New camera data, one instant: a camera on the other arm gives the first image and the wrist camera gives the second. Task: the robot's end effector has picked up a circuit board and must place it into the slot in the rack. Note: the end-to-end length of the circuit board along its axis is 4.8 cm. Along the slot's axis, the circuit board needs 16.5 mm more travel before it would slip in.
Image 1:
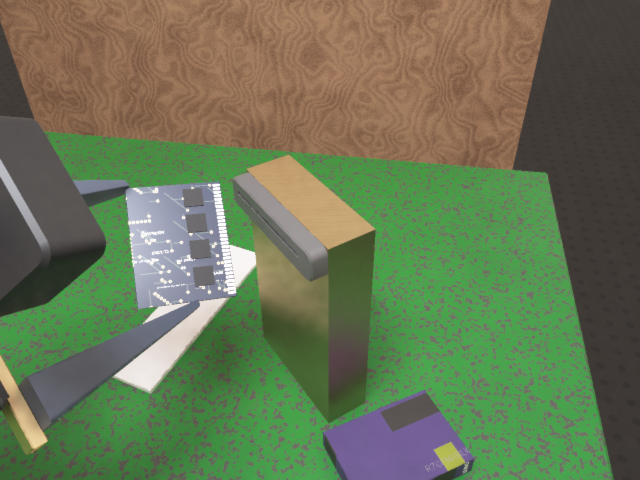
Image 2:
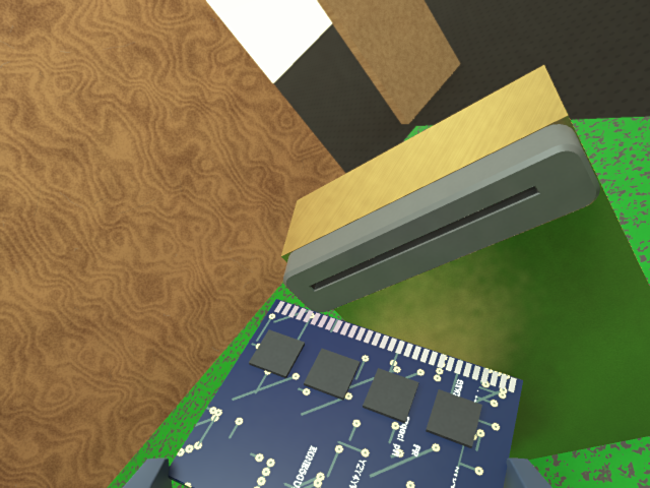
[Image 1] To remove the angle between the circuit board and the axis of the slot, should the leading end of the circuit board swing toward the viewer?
No
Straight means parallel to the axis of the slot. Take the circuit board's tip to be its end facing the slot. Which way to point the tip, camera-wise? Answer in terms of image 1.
Away from the camera.
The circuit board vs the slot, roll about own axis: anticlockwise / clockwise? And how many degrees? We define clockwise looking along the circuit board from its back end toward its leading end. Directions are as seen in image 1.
Clockwise, 36°
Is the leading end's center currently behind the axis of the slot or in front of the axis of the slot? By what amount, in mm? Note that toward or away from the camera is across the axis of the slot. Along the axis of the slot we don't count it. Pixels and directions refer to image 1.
Behind, 16.2 mm
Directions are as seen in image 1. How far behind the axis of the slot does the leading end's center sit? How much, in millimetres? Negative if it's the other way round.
16.2
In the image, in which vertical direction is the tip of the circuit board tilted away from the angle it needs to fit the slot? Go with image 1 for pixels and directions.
Down
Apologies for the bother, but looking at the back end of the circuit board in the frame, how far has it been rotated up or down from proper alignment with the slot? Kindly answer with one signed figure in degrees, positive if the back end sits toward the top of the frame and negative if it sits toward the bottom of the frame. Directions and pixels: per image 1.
+15°
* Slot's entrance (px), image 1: (265, 222)
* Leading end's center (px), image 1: (228, 237)
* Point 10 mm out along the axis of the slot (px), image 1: (248, 228)
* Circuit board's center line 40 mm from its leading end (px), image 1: (147, 245)
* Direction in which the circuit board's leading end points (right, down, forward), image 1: [0.95, -0.10, 0.29]
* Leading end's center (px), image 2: (391, 338)
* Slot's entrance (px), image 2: (411, 245)
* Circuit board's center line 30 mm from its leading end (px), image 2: (343, 452)
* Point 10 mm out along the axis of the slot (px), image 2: (411, 273)
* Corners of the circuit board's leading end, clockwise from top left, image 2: (280, 299), (518, 378), (516, 381), (280, 303)
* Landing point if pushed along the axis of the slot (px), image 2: (393, 288)
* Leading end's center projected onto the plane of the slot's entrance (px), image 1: (256, 226)
